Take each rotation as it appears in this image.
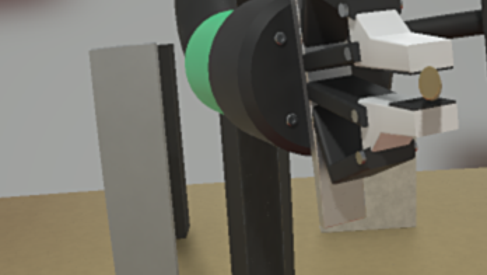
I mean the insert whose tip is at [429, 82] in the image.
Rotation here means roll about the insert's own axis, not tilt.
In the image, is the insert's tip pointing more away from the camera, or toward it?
Toward
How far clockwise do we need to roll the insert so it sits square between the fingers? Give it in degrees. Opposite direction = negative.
-8
